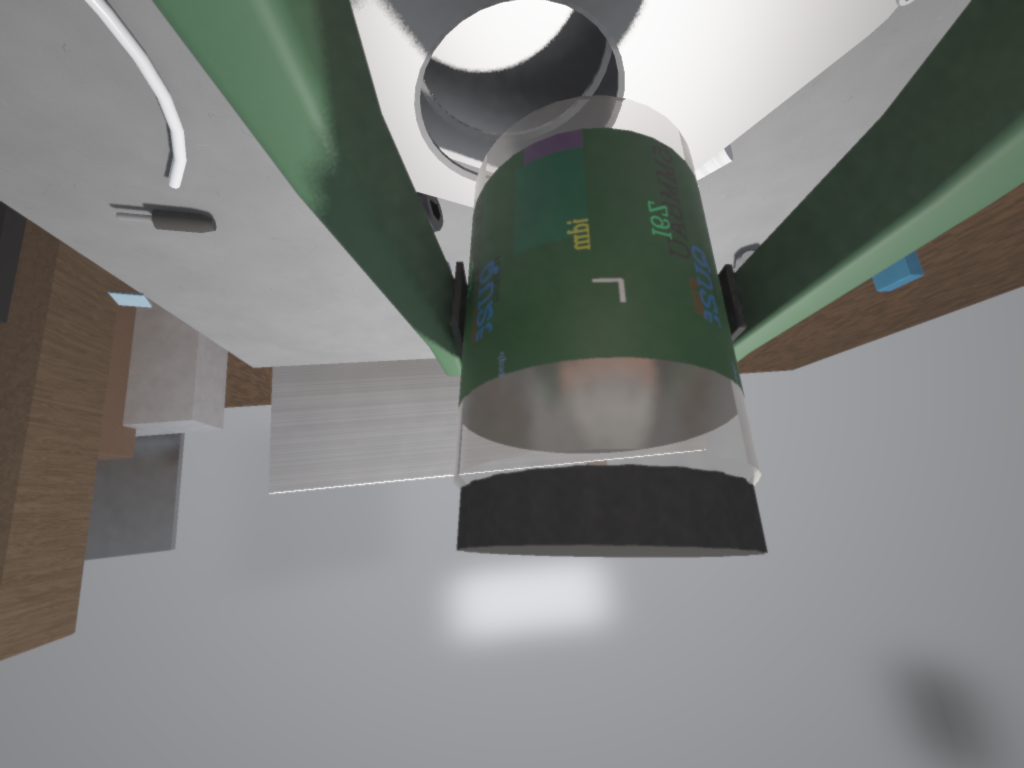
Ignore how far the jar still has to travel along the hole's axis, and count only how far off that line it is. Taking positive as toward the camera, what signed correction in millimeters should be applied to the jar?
-8.9 mm
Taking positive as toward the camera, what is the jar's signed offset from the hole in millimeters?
+8.9 mm
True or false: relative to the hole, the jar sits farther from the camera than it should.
False
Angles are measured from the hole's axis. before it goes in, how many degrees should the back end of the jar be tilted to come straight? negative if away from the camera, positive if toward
-11°
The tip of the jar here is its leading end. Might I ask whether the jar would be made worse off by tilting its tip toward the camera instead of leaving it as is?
No
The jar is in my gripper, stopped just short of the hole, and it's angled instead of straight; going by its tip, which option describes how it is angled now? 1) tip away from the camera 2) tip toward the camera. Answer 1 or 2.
1
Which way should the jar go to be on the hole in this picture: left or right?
left
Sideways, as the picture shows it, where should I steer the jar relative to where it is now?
Further left
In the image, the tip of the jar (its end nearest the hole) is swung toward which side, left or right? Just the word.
right
